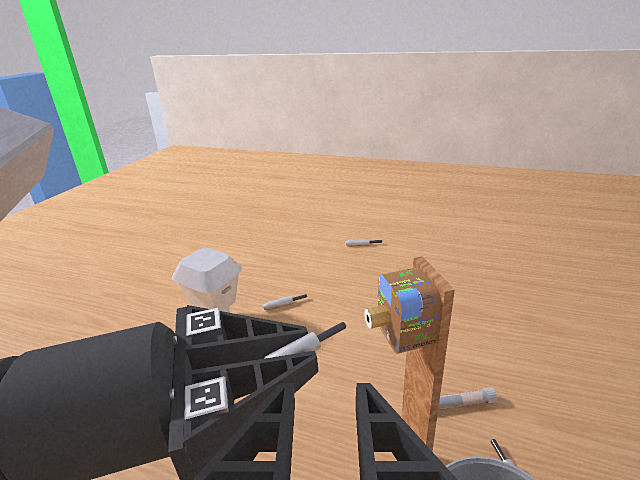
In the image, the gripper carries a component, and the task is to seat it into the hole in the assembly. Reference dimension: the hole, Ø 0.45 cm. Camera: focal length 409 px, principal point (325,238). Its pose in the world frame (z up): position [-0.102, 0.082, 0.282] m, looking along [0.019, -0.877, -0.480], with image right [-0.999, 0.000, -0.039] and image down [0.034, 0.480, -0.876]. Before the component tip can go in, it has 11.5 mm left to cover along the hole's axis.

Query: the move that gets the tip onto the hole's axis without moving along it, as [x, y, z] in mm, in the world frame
[-1.1, 3.7, 4.0]
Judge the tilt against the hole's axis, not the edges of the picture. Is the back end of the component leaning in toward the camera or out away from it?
toward
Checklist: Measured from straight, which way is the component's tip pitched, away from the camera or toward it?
The tip is pitched 8.8° away from the camera.
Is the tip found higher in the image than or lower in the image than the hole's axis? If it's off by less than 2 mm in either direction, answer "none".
none
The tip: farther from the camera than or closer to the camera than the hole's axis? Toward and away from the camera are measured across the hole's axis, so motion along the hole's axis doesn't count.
farther
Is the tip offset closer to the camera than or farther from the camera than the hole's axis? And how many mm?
farther, 6 mm
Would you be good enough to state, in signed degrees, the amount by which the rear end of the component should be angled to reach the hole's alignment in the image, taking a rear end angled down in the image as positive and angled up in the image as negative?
-14.4°
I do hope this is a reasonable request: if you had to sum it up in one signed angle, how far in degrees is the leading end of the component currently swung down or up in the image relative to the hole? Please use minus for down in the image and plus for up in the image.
+14.4°
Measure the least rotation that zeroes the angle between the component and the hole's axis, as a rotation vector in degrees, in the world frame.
[1, -5, -16]
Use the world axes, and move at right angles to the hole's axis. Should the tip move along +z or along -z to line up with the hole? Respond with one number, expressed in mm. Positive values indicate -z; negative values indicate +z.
-4
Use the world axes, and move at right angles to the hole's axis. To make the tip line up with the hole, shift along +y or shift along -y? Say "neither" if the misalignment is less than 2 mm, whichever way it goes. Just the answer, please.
+y
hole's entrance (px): (368,318)
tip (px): (344,324)
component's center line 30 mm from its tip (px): (295,351)
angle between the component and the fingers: 16.4°
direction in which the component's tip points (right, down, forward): [0.84, -0.36, 0.41]
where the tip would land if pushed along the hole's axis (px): (365,320)
